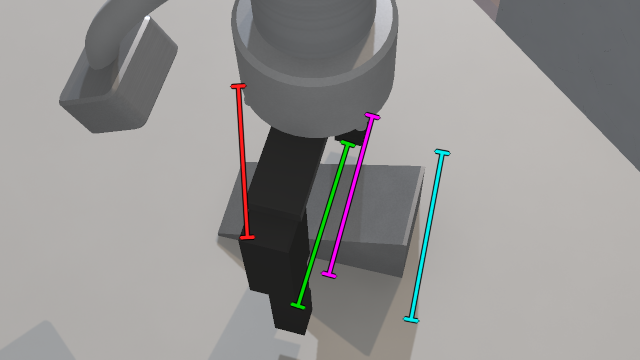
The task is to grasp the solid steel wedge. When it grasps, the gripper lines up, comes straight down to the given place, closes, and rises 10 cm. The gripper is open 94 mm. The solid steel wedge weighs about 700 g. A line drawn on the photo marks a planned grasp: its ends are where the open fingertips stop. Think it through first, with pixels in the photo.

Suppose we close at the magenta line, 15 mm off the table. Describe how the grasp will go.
Open fingertips: [328, 274] and [372, 116]
Way in: clear.
The fingers overlap it by 15 mm from their tips.
Width at the pads: 43 mm
Once gripped, the pads press on it head-on.
Weight: about 700 g
Center of mass: [345, 213], 1 mm horizontally from the middle of where it's gripped
The pads can hold that.
Answer: It's held firmly, and lifts cleanly.
